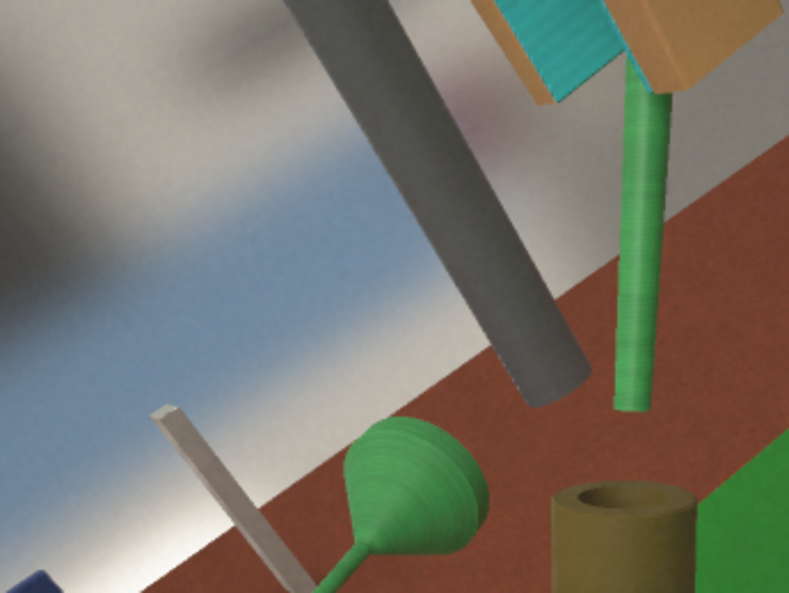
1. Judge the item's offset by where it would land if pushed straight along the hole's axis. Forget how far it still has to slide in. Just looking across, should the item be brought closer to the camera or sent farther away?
closer

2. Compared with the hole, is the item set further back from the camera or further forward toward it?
Further back

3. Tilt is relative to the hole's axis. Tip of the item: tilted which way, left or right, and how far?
3° to the left

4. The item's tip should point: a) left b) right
b

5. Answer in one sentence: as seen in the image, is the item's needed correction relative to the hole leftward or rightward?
Its needed correction is leftward.

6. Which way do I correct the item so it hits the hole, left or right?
left

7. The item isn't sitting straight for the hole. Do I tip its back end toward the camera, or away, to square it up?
Toward

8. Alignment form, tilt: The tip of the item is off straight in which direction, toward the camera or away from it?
The tip is off straight by 5° toward the camera.
